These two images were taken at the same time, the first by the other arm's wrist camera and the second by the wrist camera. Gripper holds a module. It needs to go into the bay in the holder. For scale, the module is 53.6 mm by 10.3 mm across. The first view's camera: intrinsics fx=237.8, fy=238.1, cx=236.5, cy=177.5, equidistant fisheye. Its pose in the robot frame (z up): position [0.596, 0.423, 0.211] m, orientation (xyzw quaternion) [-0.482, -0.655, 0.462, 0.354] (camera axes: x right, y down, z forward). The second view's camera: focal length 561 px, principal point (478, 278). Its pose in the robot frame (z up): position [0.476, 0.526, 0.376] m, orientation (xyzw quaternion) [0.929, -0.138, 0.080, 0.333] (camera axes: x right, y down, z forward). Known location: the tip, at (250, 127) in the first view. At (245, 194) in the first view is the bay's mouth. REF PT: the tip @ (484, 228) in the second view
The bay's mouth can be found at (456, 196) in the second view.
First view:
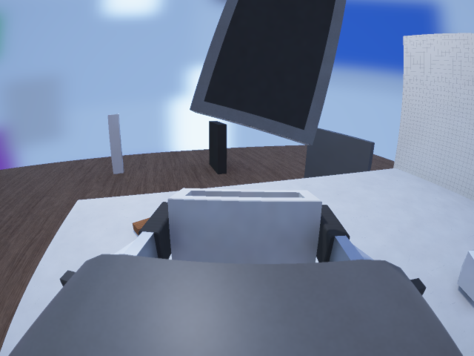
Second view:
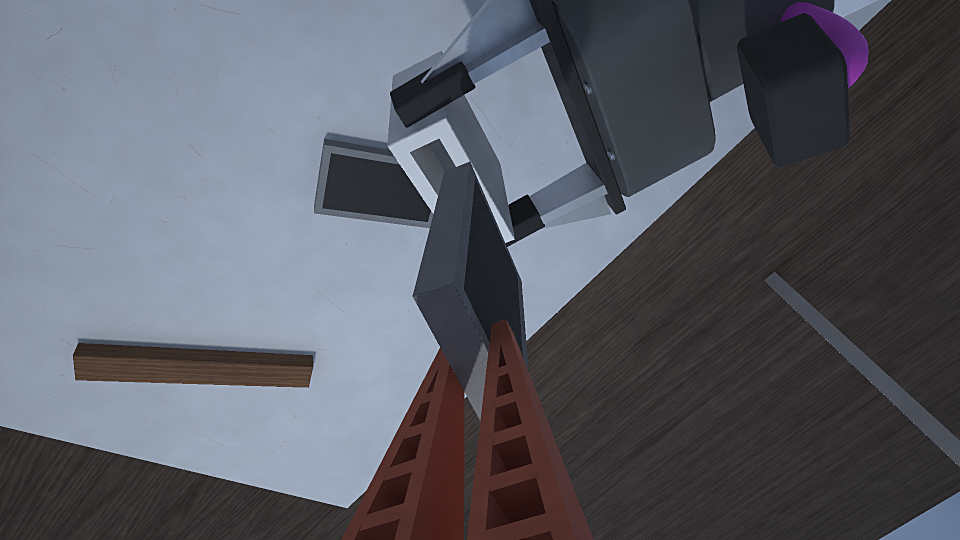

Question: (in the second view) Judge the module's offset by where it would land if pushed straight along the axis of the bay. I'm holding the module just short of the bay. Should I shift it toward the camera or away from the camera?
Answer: I should shift it away from the camera.

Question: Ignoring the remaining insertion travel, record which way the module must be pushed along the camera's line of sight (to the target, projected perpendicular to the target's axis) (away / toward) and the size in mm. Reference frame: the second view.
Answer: Away, 6.1 mm

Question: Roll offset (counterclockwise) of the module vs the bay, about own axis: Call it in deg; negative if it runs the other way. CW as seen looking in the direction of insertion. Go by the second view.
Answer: -3

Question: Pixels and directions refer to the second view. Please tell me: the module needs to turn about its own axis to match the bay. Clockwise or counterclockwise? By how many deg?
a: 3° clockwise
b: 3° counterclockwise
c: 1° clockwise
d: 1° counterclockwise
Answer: b

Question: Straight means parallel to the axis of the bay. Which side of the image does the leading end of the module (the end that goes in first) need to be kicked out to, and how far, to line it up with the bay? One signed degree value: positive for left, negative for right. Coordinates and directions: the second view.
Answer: 5°

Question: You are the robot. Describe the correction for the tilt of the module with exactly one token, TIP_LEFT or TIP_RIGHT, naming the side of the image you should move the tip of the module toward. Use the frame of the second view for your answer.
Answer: TIP_LEFT

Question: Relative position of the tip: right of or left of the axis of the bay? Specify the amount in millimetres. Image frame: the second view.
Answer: Right, 10.3 mm

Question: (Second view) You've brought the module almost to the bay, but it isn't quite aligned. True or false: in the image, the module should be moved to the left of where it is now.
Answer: True

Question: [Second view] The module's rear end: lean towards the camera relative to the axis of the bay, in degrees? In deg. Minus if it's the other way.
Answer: +15

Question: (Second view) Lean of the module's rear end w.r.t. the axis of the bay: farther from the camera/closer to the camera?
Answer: Closer

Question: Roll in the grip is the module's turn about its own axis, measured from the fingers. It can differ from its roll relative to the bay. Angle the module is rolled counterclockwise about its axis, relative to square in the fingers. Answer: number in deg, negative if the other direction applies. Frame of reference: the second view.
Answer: -3
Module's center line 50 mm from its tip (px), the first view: (280, 26)
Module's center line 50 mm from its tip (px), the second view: (481, 295)
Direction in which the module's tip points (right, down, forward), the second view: [0.03, -0.49, 0.87]
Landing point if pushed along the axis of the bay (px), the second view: (478, 182)
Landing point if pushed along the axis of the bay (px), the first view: (249, 199)

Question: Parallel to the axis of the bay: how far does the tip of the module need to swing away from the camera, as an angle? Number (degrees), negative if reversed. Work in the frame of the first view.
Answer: -1
